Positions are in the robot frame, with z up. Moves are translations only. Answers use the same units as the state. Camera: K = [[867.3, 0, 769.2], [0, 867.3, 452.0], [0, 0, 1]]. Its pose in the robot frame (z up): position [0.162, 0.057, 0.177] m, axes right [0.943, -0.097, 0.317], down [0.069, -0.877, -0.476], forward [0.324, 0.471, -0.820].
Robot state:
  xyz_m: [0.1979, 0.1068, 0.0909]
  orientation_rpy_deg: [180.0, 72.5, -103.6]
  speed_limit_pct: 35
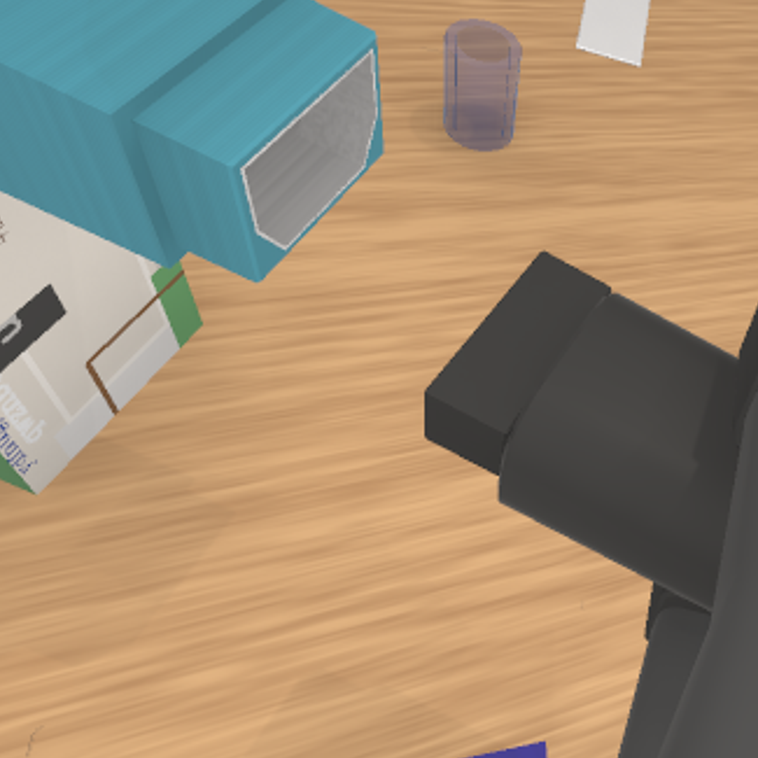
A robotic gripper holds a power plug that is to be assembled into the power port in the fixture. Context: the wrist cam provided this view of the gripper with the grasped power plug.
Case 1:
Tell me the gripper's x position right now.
0.1979
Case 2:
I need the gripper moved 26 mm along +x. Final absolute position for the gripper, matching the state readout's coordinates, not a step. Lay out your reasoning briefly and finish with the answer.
Now at [0.1979, 0.1068, 0.0909]
Move by [0.0260, 0.0000, 0.0000]
x: 0.1979 + 0.0260 = 0.2239
y: 0.1068 + 0.0000 = 0.1068
z: 0.0909 + 0.0000 = 0.0909
Answer: [0.2239, 0.1068, 0.0909]
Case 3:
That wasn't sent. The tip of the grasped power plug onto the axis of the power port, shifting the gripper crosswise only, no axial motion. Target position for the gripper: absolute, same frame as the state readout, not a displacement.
[0.2039, 0.1200, 0.0916]
